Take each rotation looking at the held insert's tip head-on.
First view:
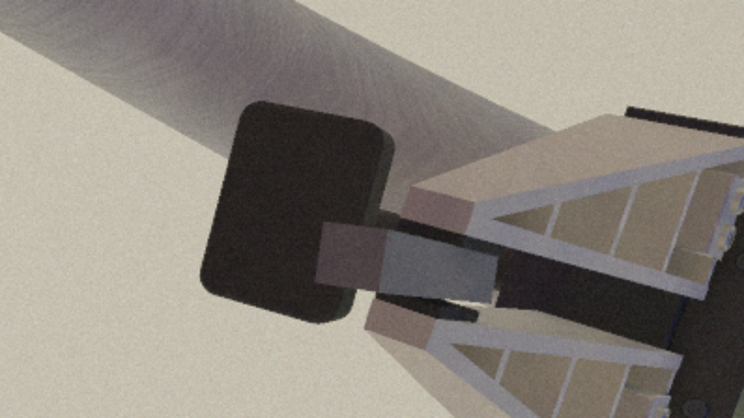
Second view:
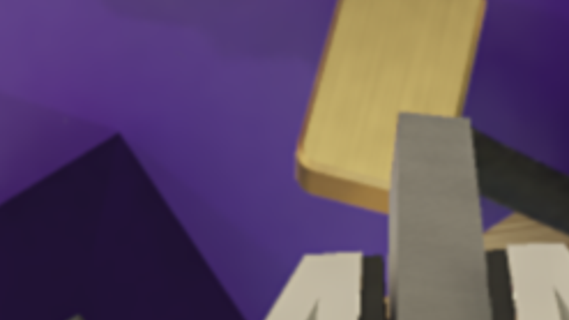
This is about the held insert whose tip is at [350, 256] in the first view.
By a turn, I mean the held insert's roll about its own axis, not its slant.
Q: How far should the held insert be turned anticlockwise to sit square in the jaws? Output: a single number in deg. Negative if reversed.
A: -9
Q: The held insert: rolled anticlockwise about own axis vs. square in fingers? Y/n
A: Yes
